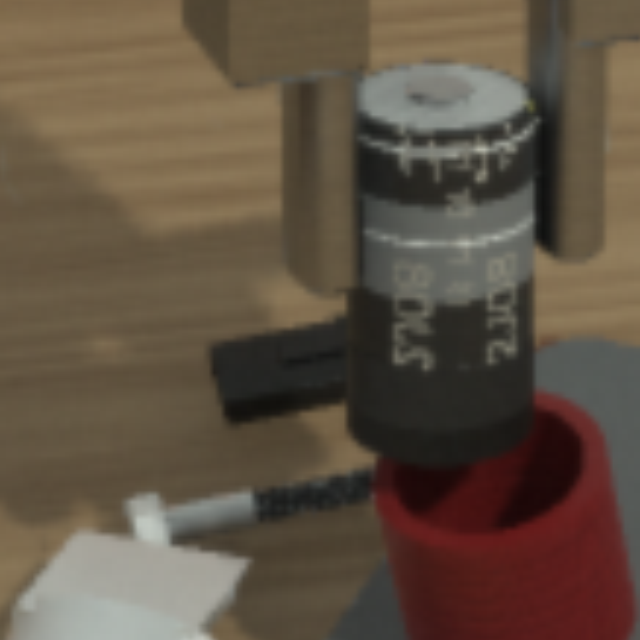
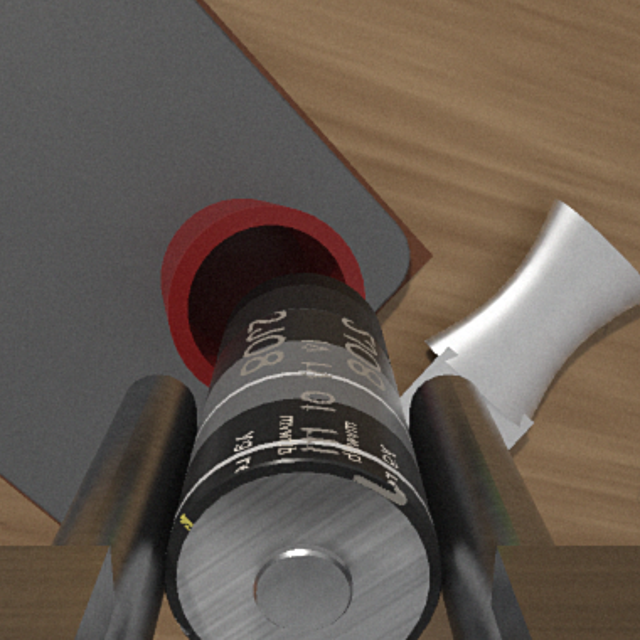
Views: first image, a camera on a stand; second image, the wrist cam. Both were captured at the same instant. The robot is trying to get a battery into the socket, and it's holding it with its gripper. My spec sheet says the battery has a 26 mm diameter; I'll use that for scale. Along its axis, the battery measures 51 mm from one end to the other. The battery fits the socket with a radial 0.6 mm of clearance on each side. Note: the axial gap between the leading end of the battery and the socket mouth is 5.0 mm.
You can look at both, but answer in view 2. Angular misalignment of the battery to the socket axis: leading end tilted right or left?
Right

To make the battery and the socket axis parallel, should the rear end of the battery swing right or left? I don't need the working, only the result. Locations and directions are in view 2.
Right

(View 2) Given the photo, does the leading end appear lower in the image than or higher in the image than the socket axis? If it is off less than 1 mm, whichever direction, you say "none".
Lower

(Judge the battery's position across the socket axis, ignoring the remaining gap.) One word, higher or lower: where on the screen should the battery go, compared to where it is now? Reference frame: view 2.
higher

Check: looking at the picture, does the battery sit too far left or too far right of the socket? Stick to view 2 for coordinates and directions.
Too far right

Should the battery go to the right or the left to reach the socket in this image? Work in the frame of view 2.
The left

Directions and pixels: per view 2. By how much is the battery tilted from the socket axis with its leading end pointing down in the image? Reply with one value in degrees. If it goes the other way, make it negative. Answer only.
-11

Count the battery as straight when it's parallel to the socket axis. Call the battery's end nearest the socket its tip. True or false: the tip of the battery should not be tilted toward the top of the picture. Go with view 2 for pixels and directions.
True
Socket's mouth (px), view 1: [489, 467]
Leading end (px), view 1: [440, 425]
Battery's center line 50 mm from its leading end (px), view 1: [440, 95]
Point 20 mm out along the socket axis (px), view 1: [466, 360]
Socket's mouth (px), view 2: [270, 306]
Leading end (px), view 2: [303, 348]
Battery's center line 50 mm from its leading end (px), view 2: [303, 582]
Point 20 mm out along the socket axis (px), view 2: [297, 334]
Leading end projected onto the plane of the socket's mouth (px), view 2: [296, 340]
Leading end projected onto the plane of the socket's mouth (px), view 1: [446, 452]

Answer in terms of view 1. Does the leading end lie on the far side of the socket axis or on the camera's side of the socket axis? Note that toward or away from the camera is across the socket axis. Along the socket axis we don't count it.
Far side

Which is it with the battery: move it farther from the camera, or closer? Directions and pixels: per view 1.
Move it closer to the camera, 5 mm.

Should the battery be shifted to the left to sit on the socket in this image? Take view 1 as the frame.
No

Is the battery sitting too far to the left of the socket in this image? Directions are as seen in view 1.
Yes
